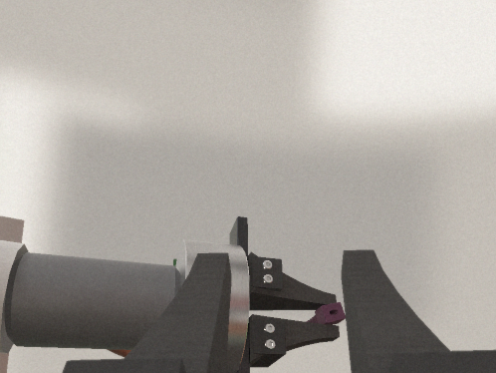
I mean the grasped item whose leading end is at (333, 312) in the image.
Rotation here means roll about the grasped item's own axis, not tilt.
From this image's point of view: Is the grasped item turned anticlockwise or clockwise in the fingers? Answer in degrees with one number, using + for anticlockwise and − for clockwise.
16

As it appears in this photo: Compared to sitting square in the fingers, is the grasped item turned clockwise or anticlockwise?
anticlockwise
